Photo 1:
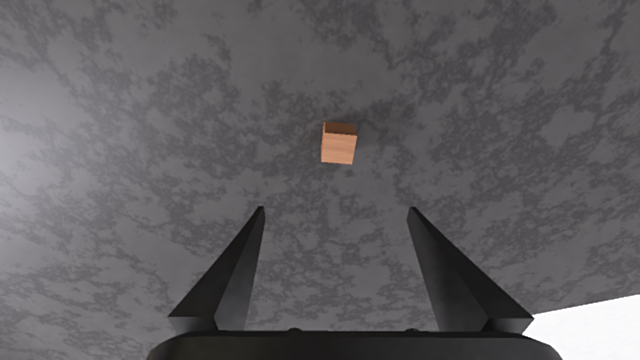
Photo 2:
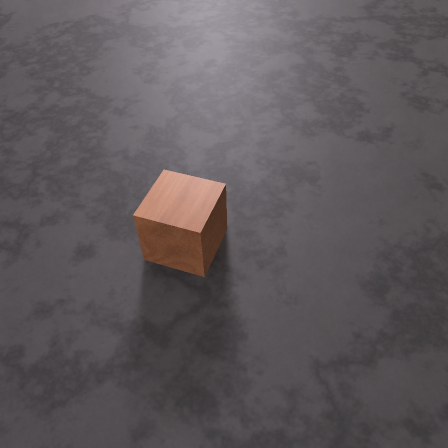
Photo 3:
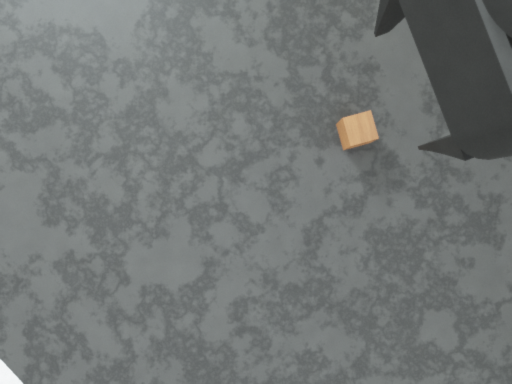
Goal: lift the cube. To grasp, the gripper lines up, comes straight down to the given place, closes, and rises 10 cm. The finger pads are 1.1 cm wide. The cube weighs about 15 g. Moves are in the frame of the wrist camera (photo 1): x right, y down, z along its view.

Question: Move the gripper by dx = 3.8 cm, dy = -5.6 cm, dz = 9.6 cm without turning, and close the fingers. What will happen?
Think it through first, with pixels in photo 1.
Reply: Open fingertips: (324, 141) and (412, 142)
Their height above the table: 1.5 cm
Way in: a finger hits the cube at (322, 152).
Answer: A finger hits the cube on the way in.
